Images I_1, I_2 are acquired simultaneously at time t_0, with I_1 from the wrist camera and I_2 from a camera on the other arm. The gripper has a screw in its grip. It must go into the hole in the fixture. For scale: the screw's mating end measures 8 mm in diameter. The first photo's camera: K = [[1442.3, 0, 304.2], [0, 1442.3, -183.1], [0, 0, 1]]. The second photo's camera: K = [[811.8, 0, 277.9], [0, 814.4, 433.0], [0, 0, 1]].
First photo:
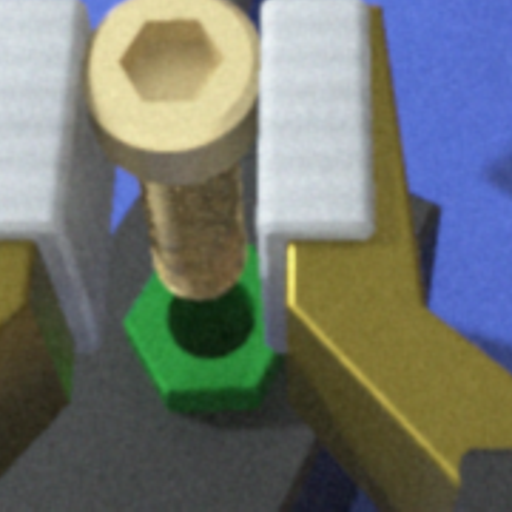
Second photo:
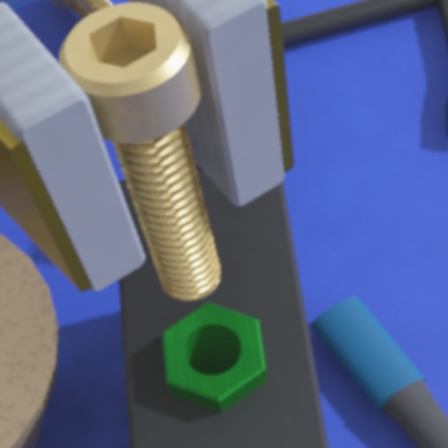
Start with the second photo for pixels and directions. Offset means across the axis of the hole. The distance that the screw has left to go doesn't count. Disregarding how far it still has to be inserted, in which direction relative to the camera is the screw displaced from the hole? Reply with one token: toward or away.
away
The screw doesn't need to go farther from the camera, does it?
No, it doesn't.
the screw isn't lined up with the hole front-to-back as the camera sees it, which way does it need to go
forward, toward the camera
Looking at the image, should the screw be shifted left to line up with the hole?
No
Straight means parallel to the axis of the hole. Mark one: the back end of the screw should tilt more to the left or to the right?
right
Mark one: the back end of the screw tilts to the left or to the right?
left
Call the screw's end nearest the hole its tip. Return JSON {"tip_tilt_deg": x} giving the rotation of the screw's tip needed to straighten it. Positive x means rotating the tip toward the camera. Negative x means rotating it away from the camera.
{"tip_tilt_deg": -5}
